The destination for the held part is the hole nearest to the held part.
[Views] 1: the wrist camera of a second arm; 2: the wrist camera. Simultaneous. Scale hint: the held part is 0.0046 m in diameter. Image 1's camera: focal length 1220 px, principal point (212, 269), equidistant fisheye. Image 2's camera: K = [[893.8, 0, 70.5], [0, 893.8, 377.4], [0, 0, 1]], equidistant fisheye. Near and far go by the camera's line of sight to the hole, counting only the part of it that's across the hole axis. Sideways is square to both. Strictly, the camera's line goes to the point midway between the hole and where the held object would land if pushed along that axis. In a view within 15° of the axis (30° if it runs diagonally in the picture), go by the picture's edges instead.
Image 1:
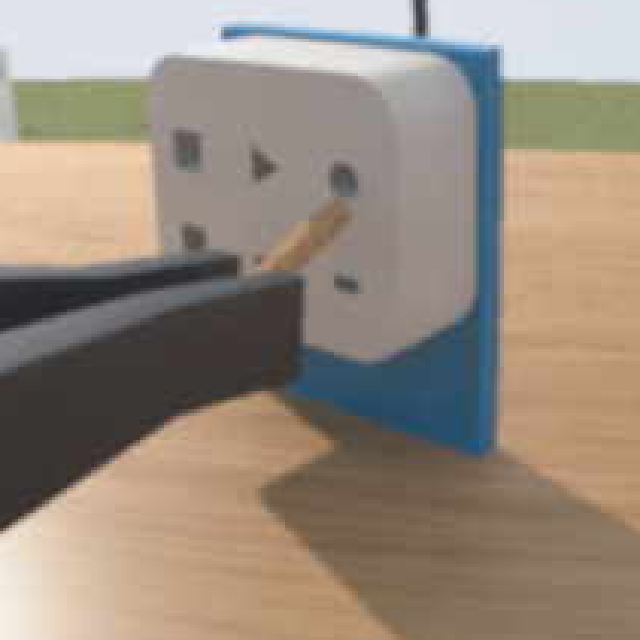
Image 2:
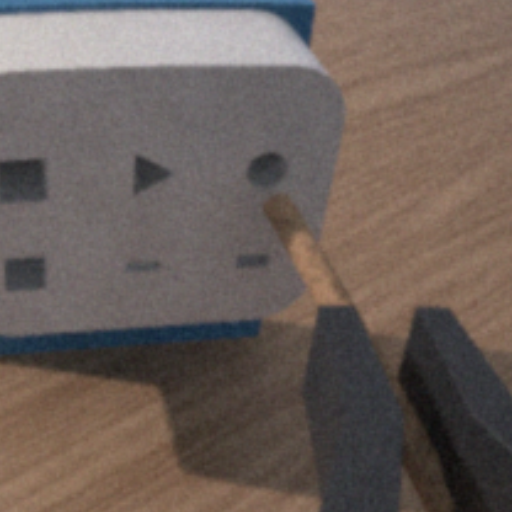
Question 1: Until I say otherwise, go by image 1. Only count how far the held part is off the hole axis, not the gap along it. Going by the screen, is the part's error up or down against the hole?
The error is down on the screen.

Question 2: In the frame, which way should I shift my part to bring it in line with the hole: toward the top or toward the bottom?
top

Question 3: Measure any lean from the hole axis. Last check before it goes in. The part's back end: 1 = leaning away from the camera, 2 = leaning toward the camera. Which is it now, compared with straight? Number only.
2

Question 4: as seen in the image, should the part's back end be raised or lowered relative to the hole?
it should be raised.

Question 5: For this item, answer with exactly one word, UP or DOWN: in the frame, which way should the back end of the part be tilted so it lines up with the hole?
UP
